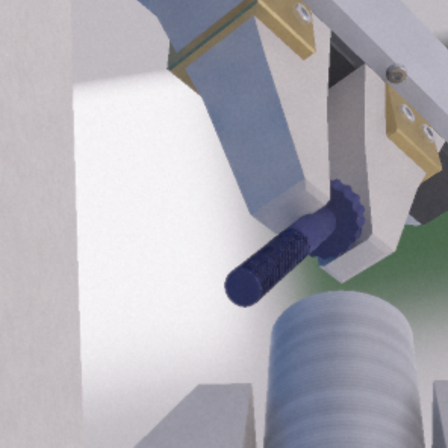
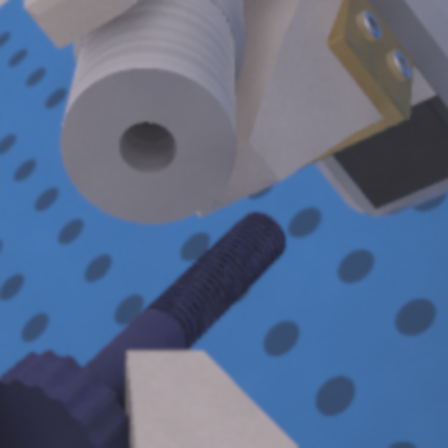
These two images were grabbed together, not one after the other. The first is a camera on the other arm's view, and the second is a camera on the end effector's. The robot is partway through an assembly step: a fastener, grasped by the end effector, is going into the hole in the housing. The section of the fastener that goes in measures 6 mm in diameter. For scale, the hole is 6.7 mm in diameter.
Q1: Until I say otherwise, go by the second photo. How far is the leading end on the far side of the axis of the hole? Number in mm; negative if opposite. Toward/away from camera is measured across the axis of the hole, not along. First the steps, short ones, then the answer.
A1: The second photo: leading end at [263, 234], hole at [147, 147]
The first photo: leading end at [241, 288], hole at [341, 342]
Let g be the gap along the axis, d the offset away from the second photo's camera, and s the offset to the right in the second photo
s ≈ 13.3 mm
In the second photo it looks 8.0 mm out along the axis: 0.49 g + 0.87 d - 0.08 s = 8.0
In the first photo it looks 7.7 mm out along the axis: 0.74 g - 0.41 d + 0.53 s = 7.7
Solving: g = 5.1 mm, d = 7.6 mm
Answer: 7.6

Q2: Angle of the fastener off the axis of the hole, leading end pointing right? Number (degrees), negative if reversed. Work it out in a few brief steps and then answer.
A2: Leading end at [263, 234]
30 mm back along its center line: [112, 382]
If it were straight, that would be at [275, 422]
The difference has a component of 164.0 px left
At about 10.95 px/mm, that's 164.0 / 10.95 = 15.0 mm
Its rear end leans asin(15.0 / 30) = 30° that way, so its leading end points right
Answer: 30

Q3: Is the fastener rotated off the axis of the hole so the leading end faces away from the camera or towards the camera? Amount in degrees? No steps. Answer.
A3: 0°

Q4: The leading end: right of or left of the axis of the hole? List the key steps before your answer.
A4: Leading end at [263, 234], hole at [147, 147]
Gap along the axis ≈ 5.0 mm
Pushed straight in, it lands at [262, 210]
Its miss has a component of 115.8 px right
Scale that way ≈ 8.71 px/mm
Offset = 115.8 / 8.71 = 13.3 mm
Answer: Right
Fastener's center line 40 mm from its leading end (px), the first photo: [327, 216]
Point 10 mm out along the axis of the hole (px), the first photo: [340, 291]
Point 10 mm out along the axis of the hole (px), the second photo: [142, 193]
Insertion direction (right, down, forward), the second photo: [0.12, -0.34, 0.93]
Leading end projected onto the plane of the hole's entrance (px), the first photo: [239, 314]
